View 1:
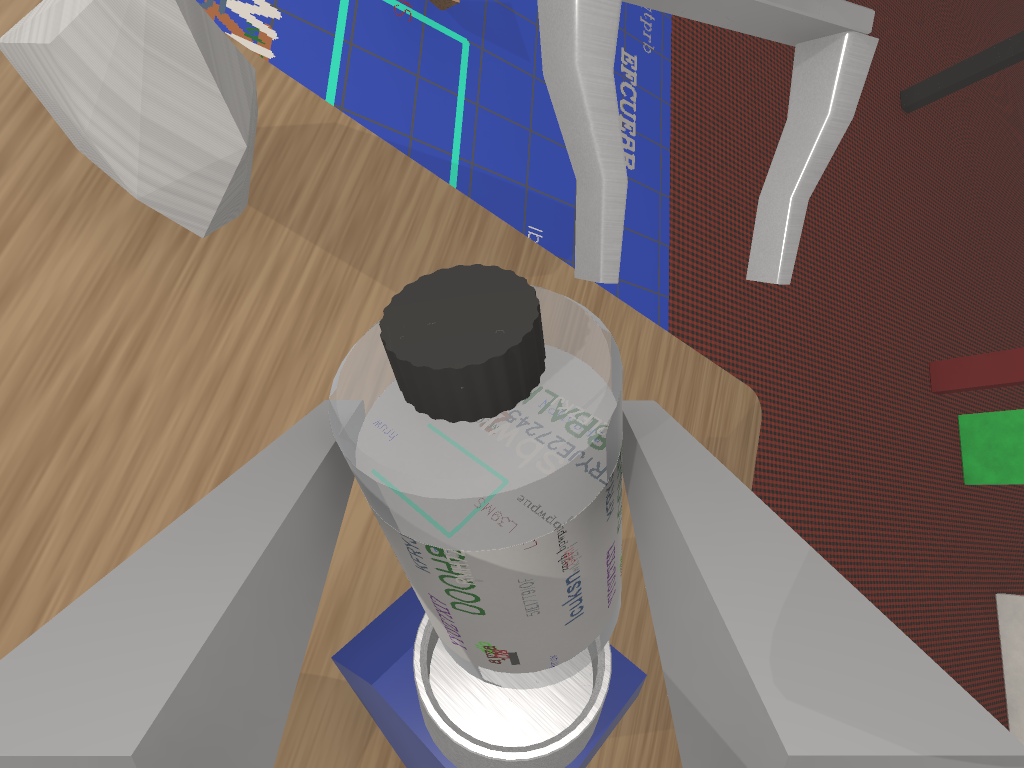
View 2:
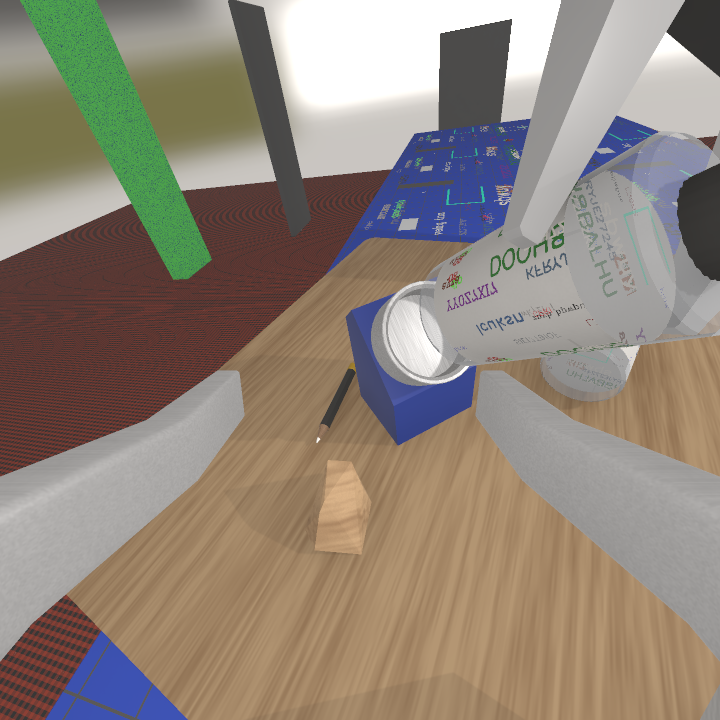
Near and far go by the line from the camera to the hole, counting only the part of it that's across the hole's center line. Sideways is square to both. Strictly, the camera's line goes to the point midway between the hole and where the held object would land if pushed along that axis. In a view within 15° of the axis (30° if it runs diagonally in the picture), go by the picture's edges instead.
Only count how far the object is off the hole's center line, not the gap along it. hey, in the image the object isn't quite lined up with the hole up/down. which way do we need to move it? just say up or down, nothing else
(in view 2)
down
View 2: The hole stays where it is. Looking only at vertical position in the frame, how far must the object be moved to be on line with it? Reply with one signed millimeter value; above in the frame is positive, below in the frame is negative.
-2.2 mm
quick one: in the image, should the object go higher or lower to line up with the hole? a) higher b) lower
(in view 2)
b
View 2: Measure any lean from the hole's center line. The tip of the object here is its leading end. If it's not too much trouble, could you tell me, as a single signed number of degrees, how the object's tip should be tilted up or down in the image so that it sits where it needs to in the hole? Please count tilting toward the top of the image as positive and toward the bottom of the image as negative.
-4°
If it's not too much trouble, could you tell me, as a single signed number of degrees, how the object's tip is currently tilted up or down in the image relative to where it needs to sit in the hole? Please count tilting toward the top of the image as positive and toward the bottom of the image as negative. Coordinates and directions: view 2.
+4°
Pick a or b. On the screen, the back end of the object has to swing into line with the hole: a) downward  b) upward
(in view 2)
b
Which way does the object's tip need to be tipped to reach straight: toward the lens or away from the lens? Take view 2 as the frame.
Away from the lens, by 8°.
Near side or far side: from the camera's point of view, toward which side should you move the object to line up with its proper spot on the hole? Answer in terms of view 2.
Far side
